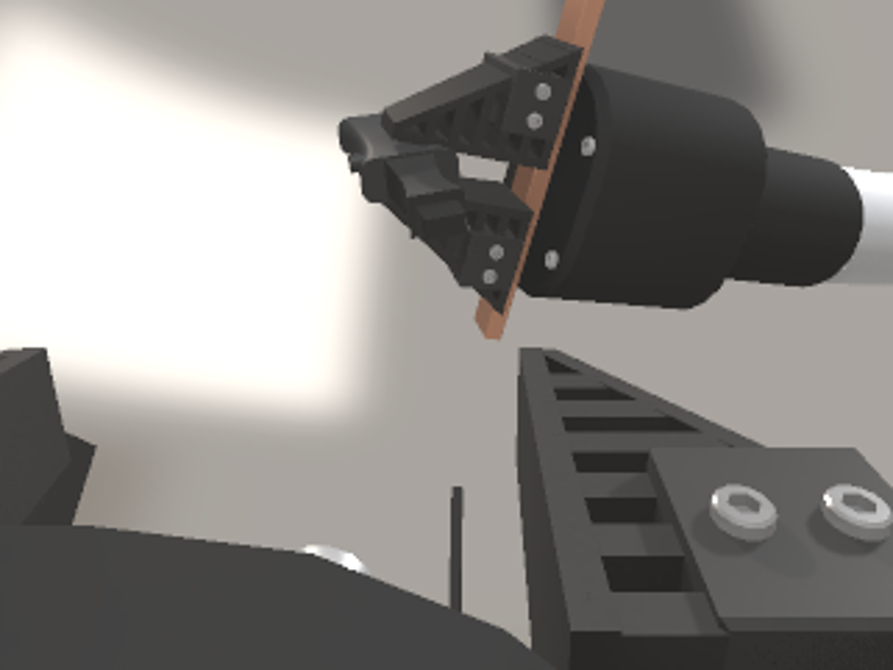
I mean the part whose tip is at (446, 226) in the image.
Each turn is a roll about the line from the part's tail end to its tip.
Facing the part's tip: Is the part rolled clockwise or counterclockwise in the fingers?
Counterclockwise
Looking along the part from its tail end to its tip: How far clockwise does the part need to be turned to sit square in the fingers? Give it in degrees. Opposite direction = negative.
-18
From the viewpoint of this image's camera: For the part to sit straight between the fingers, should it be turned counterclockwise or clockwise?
Clockwise
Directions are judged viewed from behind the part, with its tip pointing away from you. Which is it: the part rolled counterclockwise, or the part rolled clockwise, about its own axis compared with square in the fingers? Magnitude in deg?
18° clockwise
